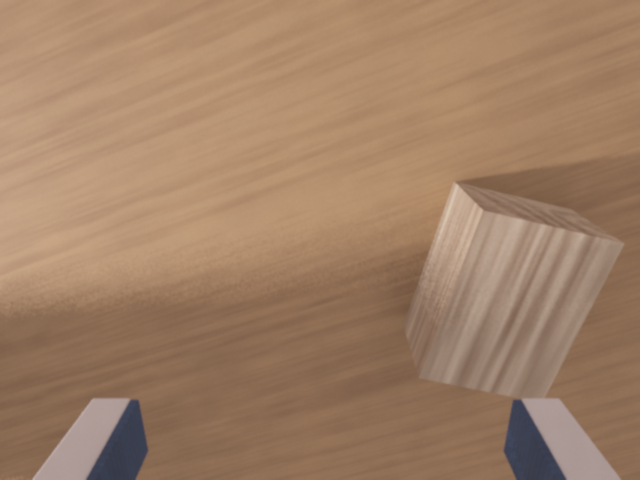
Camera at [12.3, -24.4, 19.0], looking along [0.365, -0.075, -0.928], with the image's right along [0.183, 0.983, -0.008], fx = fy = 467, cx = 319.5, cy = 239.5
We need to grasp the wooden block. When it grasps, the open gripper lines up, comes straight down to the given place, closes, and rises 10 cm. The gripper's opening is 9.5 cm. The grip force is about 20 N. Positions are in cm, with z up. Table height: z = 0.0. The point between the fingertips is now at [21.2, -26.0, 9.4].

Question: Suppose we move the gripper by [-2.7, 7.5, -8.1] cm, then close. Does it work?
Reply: No.

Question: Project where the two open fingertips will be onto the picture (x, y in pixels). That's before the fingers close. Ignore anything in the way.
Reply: [378, 192] and [622, 191]

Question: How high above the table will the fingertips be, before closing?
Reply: 1.3 cm
